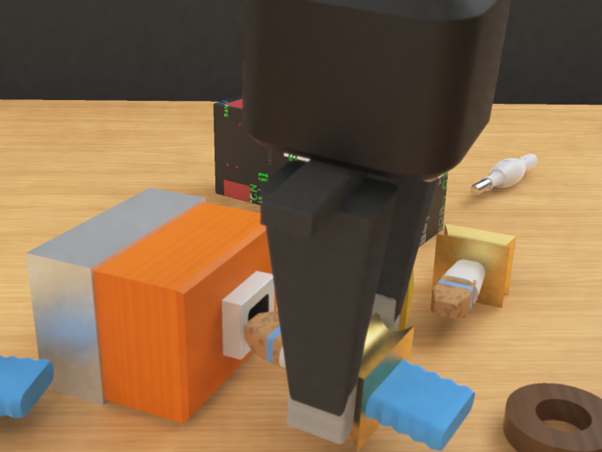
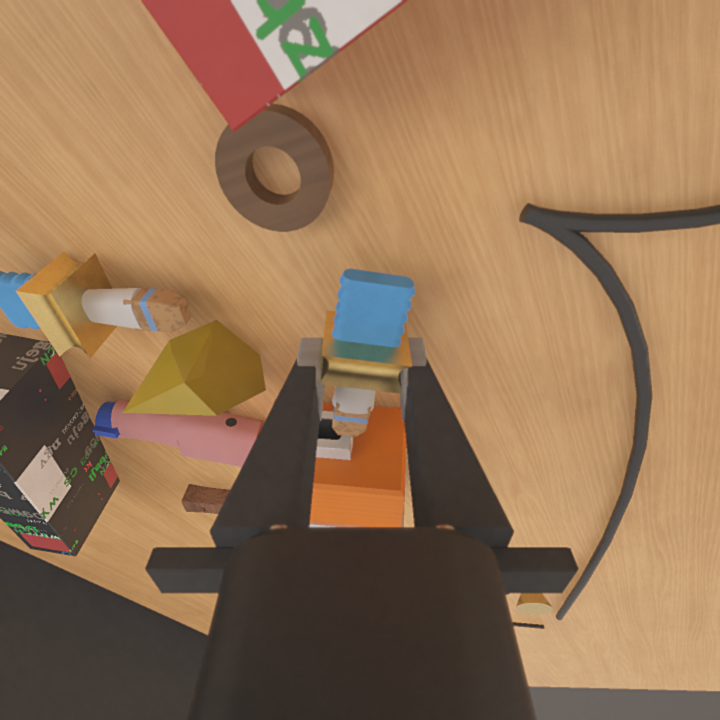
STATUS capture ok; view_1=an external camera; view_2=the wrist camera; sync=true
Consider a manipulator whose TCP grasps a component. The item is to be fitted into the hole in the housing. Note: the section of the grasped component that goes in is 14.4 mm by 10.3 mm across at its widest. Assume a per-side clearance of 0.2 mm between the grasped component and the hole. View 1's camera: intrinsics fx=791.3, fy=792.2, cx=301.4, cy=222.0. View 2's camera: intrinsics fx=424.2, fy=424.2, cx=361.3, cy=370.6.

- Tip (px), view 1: [251, 326]
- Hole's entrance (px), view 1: [258, 316]
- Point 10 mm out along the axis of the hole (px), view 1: [284, 322]
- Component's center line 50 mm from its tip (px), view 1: [381, 385]
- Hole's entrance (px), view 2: [324, 428]
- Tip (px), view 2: [347, 430]
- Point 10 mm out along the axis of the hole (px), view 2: [323, 414]
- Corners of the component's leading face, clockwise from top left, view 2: [337, 424], [356, 426], [356, 436], [337, 434]
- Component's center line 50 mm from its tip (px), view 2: [366, 340]
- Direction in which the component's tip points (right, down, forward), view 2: [-0.16, 0.75, 0.64]
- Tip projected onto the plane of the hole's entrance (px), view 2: [347, 434]
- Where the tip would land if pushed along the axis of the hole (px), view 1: [244, 324]
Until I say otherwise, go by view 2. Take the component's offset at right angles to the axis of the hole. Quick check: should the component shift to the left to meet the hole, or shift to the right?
It should shift to the left.
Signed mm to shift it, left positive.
9.9 mm
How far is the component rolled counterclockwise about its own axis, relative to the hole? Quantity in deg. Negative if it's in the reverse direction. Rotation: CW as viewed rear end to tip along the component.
+6
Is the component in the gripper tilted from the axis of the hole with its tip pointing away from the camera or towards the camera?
Towards
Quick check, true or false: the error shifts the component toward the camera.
True
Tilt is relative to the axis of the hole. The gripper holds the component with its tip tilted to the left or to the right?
The tip is tilted to the left.
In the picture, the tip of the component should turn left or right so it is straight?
right
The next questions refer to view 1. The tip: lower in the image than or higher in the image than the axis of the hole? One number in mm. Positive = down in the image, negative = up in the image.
+3.7
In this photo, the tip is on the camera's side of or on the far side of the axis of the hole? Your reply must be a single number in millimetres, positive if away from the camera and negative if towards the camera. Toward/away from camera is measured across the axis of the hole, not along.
-10.2
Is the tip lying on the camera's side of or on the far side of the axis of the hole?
Camera's side
